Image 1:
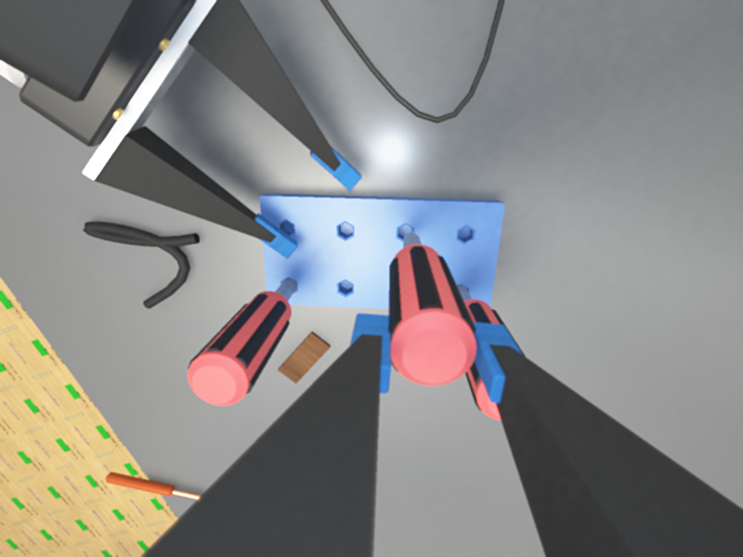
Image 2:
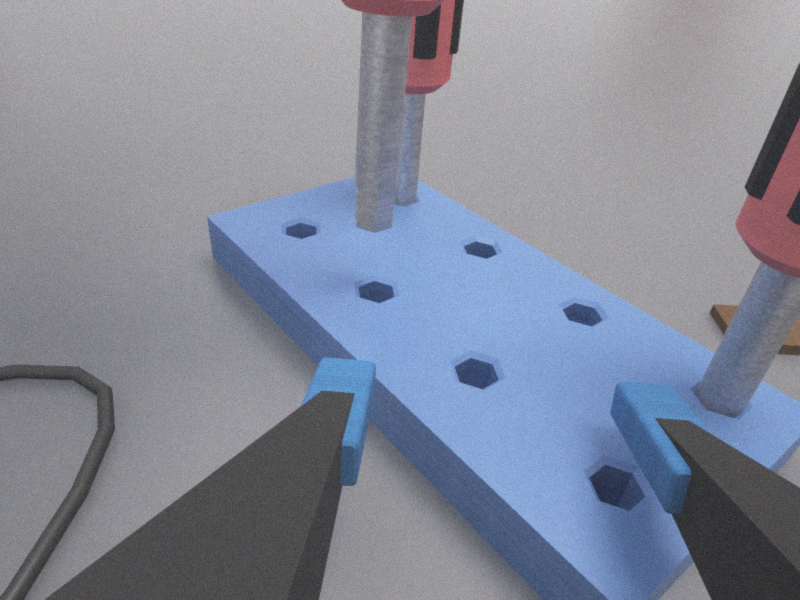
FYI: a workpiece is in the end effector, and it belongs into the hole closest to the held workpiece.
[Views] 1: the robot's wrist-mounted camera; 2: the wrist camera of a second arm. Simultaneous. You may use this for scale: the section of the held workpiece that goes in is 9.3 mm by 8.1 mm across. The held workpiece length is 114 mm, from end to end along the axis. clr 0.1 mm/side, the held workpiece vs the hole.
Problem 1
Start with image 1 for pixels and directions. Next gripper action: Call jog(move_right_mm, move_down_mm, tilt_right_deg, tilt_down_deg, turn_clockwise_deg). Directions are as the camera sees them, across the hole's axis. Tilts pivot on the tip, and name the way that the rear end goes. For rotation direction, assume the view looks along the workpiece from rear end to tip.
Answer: jog(-2.5, -0.2, 0, -2, -2)
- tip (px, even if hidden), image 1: (411, 239)
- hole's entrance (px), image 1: (405, 233)
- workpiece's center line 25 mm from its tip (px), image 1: (413, 253)
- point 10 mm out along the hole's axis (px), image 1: (405, 236)
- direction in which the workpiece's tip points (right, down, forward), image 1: [0.05, -0.35, 0.93]
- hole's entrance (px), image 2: (376, 288)
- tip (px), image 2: (373, 224)
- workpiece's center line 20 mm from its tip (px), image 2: (378, 139)
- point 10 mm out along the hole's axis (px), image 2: (378, 253)
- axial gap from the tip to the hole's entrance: 16.4 mm
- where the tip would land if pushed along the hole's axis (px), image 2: (370, 283)
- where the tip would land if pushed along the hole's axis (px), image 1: (409, 233)
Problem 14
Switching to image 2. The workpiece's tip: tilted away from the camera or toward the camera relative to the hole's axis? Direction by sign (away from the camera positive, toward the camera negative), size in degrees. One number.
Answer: -1.3
